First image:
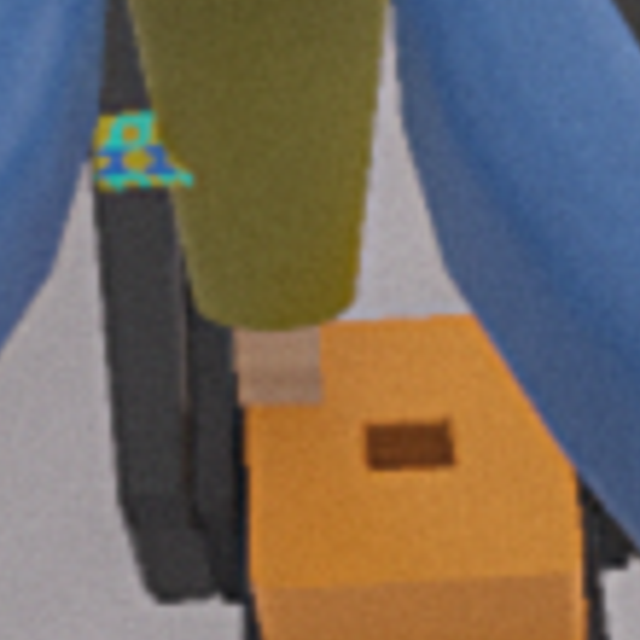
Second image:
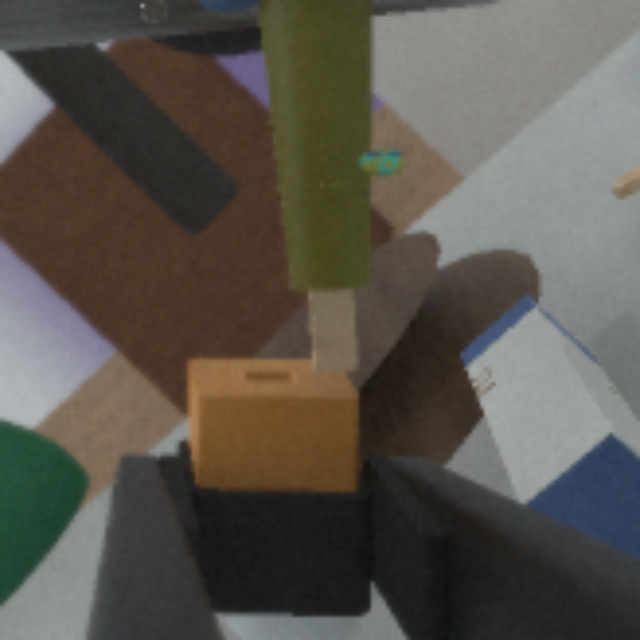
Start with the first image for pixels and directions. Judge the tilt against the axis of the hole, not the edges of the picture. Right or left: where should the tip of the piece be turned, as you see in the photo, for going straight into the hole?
right

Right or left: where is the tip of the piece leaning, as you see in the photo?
left

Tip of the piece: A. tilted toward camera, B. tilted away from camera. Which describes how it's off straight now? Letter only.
B

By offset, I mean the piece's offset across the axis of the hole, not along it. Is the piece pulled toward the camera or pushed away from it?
pushed

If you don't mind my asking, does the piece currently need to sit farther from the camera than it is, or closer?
closer

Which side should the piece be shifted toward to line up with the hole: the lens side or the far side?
the lens side

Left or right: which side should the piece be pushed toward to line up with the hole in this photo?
right

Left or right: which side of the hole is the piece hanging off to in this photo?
left

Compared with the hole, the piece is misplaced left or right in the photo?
Left
